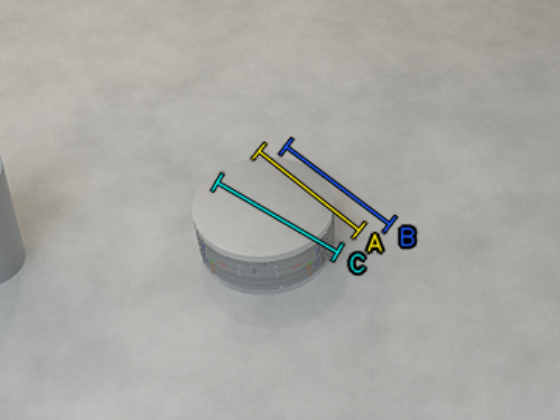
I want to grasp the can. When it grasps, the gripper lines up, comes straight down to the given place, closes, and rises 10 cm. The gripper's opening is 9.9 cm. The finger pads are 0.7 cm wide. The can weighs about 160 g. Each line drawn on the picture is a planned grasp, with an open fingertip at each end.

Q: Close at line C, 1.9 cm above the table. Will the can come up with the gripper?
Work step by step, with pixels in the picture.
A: Open fingertips: [217, 182] and [337, 252]
Way in: clear.
The fingers overlap it by 1.6 cm from their tips.
Width at the pads: 8.3 cm
Once gripped, the pads press on it about 5° from head-on.
Weight: about 160 g
Center of mass: [265, 224], 0.8 cm horizontally from the middle of where it's gripped
The pads can hold that.
Answer: Yes
